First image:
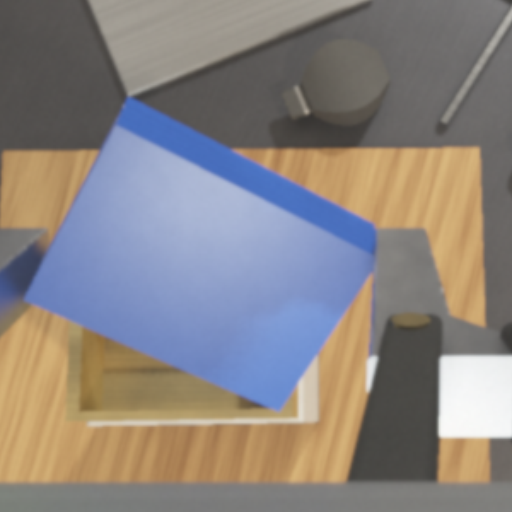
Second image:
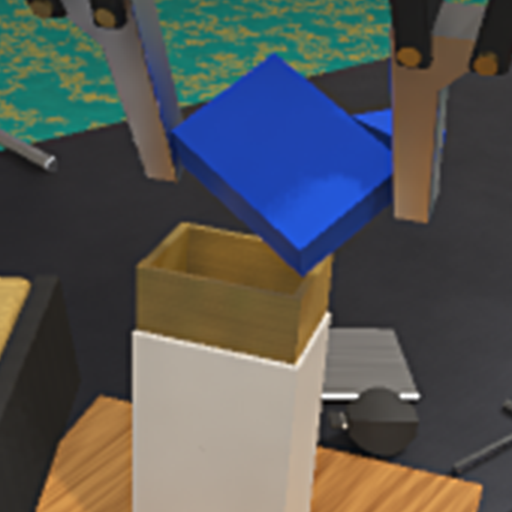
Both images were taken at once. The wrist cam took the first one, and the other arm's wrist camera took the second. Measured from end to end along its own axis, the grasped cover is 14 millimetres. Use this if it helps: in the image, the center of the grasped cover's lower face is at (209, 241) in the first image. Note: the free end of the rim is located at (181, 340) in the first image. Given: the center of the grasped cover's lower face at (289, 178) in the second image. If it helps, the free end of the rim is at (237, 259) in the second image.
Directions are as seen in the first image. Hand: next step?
Tilt the grasped cover's tail end 4° to the left and 36° toward the top of the picture, pivoting on its leading end. Turn it 30° anticlockwise, as seen from its tail end. Shift the grasped cover 7 mm to the left and 15 mm toward the bottom of the picture. Then guide it straight on.

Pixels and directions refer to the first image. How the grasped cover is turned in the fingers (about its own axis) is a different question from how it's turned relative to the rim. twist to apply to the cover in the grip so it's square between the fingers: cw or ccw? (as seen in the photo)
ccw

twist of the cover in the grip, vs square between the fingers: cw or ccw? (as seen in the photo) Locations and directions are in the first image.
cw

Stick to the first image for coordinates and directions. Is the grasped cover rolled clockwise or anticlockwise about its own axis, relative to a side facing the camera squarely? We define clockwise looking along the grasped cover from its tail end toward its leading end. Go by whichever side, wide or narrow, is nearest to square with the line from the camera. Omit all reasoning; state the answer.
Clockwise
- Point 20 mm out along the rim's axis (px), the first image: (159, 330)
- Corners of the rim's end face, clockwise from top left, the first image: (71, 263), (293, 261), (292, 418), (65, 421)
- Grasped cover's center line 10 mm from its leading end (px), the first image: (205, 269)
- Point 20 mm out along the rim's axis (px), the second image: (241, 182)
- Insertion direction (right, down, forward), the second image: [-0.08, 0.86, 0.50]
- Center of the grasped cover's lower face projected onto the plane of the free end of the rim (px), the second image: (284, 240)
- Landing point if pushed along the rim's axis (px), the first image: (222, 257)
